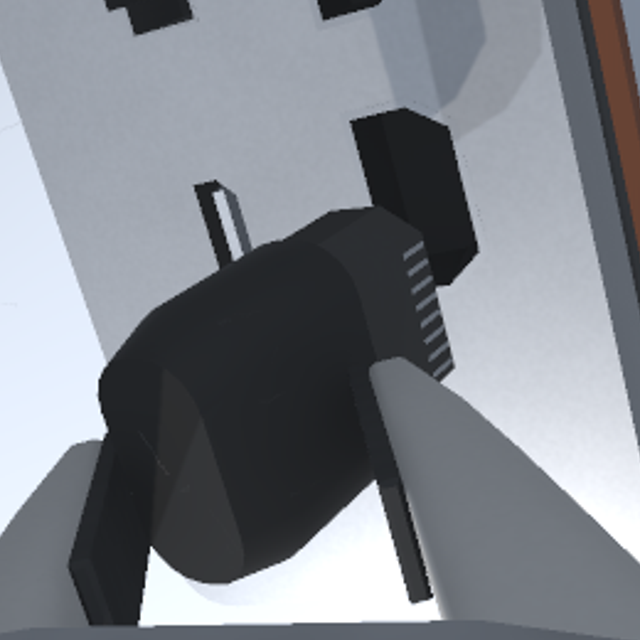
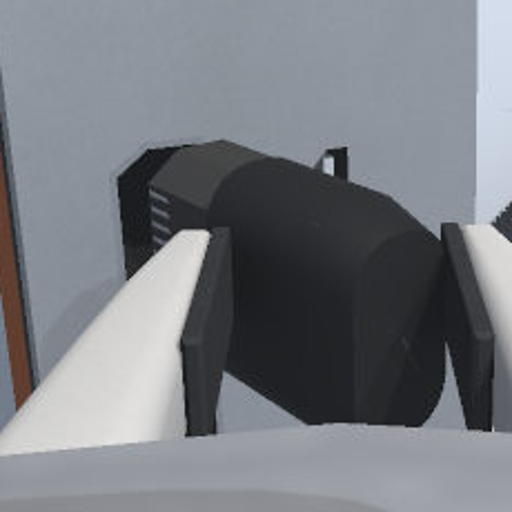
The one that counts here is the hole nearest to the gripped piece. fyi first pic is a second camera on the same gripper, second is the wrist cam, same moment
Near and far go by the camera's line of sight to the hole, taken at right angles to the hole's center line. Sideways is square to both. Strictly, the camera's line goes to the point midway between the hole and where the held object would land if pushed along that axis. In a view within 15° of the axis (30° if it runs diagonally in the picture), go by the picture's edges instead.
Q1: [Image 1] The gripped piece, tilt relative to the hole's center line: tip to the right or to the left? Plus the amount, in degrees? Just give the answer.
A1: Right, 14 degrees
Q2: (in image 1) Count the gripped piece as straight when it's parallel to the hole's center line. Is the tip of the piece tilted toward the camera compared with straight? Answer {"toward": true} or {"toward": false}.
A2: {"toward": true}
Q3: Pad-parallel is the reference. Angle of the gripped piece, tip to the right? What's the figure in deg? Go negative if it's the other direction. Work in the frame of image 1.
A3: 39
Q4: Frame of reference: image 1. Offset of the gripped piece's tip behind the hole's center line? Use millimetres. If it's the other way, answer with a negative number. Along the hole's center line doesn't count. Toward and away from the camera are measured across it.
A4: 3.9
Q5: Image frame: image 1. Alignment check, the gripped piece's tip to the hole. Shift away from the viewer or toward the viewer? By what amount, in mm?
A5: Toward, 3.9 mm
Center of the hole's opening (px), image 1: (418, 199)
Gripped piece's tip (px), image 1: (397, 301)
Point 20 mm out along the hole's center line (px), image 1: (379, 259)
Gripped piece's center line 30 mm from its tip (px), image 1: (201, 450)
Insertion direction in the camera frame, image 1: [0.31, -0.37, 0.88]
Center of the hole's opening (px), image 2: (162, 225)
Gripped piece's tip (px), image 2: (189, 232)
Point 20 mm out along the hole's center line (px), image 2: (197, 286)
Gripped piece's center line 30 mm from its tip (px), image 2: (372, 324)
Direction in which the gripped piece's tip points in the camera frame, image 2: [-0.63, -0.21, 0.74]
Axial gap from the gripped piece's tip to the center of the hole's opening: 17.3 mm
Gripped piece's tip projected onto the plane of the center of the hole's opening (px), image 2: (160, 185)
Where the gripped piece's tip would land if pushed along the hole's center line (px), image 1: (428, 245)
